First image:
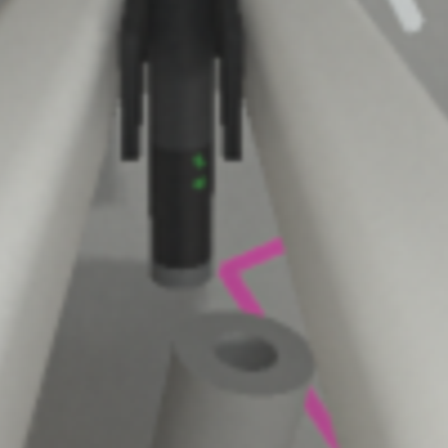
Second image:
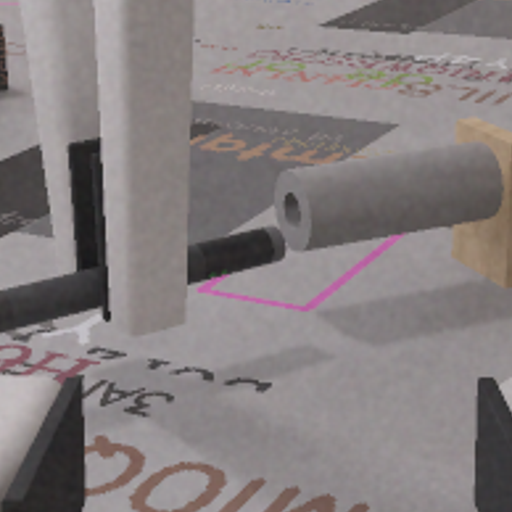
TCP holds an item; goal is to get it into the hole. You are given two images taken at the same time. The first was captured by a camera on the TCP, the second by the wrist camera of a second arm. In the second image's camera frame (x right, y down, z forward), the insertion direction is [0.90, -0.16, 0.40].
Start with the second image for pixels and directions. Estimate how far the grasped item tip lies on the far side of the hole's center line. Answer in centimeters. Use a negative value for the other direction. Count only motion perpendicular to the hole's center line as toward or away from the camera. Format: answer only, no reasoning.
-0.81
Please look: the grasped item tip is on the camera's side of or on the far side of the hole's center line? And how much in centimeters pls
0.81 cm to the camera's side
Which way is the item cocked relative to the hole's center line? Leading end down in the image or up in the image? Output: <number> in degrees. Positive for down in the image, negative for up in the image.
-3
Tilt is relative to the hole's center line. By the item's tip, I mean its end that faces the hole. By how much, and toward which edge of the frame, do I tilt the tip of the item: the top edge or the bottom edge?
3° toward the bottom edge
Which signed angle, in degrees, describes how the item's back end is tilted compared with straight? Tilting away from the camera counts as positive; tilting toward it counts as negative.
-9°
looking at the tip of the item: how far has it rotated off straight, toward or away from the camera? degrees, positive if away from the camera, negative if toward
+9°
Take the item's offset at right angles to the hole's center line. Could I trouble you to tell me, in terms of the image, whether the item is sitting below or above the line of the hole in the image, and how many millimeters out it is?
Below, 6.2 mm
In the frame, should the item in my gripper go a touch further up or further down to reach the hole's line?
up
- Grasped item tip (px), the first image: (181, 272)
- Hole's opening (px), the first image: (245, 351)
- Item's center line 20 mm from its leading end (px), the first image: (181, 131)
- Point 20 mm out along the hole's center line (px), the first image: (277, 220)
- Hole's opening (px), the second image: (292, 211)
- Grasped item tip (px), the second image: (275, 243)
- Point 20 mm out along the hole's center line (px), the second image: (207, 225)
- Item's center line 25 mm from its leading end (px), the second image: (172, 268)
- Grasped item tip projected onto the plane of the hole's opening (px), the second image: (312, 236)
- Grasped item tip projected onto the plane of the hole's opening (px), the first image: (169, 327)
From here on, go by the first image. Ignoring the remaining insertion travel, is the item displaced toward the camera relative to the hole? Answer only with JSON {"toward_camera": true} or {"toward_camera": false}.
{"toward_camera": false}
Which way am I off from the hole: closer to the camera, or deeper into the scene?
Deeper into the scene.
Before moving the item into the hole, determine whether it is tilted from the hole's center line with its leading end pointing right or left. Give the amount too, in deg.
10° right
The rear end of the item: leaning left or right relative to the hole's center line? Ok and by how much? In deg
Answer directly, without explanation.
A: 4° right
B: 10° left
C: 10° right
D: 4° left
B
